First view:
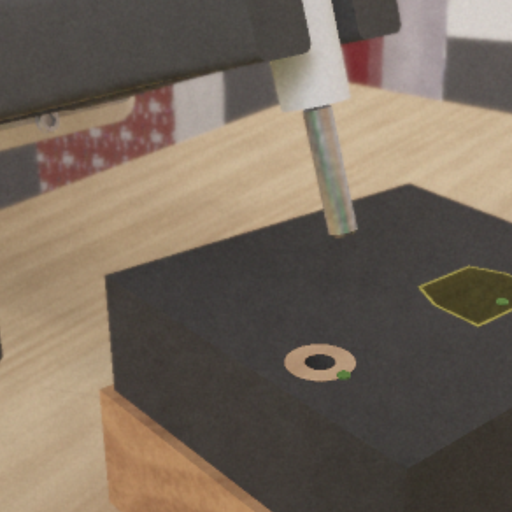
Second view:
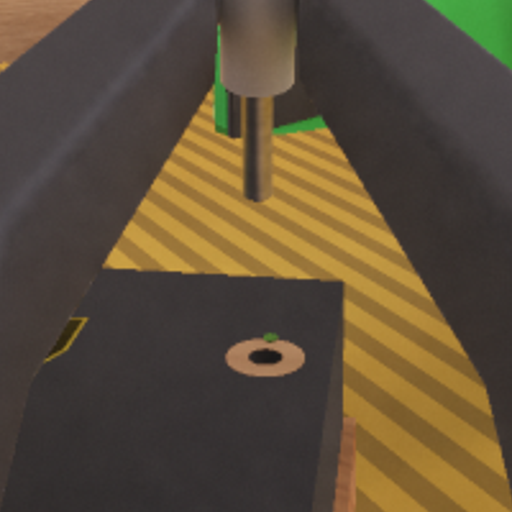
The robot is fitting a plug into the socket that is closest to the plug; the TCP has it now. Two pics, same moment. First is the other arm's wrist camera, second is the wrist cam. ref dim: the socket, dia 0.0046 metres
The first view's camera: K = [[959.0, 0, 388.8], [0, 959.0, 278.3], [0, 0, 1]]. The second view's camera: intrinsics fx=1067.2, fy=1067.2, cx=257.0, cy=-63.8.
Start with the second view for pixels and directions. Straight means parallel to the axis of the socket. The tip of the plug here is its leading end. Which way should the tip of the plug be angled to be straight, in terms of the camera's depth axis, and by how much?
Toward the camera, 18°

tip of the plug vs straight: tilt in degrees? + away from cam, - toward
+18°

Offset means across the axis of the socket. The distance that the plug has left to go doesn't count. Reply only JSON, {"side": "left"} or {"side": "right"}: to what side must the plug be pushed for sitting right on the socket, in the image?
{"side": "right"}

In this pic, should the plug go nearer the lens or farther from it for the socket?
Nearer
